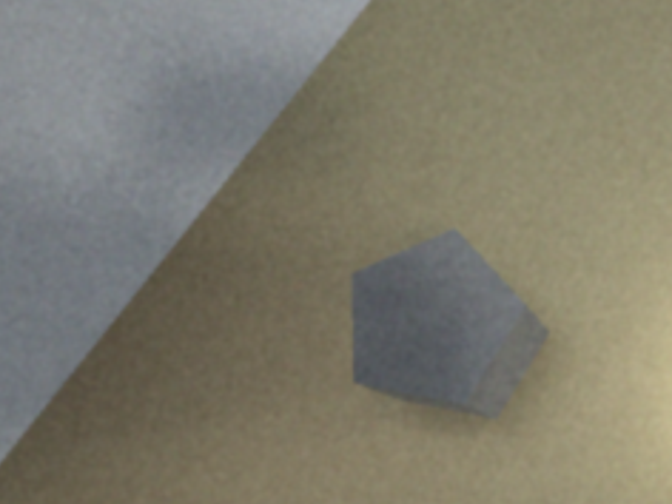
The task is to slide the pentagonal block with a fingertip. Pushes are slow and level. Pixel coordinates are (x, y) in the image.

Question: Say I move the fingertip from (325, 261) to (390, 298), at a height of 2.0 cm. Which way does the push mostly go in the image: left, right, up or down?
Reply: right

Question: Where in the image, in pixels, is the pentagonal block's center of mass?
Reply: (449, 330)

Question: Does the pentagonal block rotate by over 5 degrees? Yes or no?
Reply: No
